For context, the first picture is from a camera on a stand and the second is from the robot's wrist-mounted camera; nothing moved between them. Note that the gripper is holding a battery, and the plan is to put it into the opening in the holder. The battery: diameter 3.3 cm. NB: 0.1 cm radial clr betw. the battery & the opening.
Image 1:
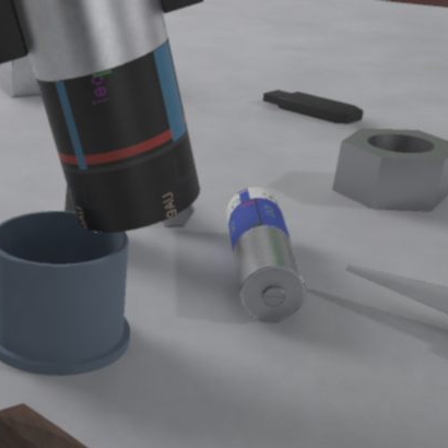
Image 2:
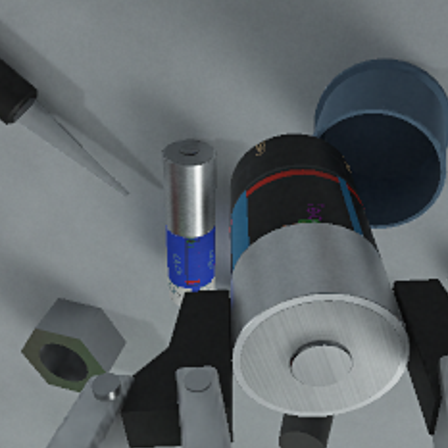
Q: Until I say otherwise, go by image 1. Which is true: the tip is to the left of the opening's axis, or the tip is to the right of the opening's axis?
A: right
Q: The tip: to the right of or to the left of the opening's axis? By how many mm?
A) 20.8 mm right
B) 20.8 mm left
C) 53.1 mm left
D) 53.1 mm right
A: A
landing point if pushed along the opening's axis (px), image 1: (135, 234)
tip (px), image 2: (290, 187)
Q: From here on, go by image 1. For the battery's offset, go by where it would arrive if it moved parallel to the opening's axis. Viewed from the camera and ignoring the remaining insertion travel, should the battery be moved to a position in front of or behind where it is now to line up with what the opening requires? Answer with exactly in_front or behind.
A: in_front
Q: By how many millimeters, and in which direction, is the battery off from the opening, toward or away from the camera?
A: 2.8 mm away from the camera
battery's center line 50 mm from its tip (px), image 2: (313, 318)
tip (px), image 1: (137, 204)
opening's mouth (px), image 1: (58, 236)
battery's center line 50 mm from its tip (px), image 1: (89, 13)
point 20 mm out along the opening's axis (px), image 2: (365, 213)
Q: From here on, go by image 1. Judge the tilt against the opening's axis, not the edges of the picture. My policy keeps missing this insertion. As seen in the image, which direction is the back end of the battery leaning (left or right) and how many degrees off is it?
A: Left, 17 degrees
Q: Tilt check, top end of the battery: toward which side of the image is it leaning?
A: Left
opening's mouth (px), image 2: (372, 172)
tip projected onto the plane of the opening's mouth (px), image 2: (296, 172)
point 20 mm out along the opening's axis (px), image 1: (59, 164)
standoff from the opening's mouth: 8.6 mm
